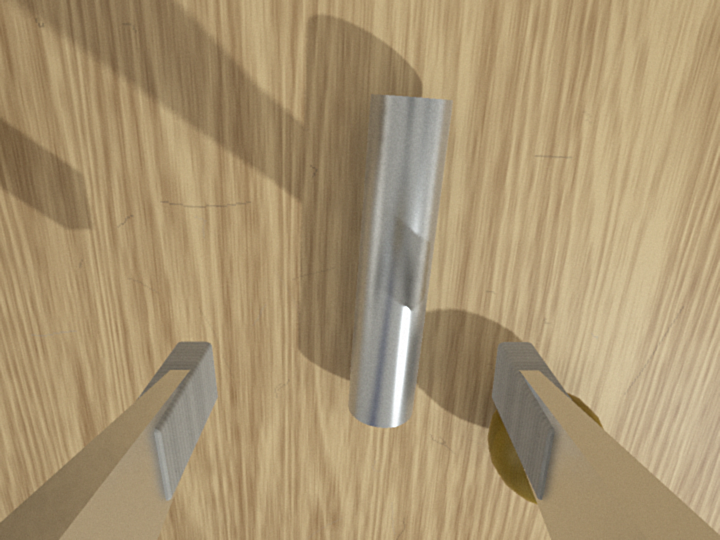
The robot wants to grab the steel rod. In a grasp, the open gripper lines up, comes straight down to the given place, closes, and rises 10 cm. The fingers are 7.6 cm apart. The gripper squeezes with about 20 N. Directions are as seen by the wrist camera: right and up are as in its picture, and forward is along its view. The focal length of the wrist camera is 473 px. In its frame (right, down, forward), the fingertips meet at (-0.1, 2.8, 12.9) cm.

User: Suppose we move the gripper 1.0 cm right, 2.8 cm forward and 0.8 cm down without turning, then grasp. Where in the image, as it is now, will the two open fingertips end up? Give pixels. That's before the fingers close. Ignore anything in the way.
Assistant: (270, 376) and (500, 376)

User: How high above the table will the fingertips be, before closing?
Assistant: 1.8 cm

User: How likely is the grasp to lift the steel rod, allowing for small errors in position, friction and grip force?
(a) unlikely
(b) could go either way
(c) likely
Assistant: a

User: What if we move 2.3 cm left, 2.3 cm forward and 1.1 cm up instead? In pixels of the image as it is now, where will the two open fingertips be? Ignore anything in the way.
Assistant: (166, 321) and (403, 321)
